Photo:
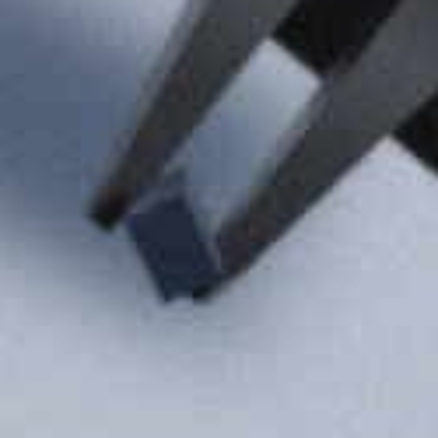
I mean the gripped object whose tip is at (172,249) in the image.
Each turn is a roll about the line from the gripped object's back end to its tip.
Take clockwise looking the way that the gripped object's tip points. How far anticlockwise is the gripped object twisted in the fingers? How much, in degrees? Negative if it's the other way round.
+26.0

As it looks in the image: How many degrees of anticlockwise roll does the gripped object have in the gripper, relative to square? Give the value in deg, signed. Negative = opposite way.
-26.0
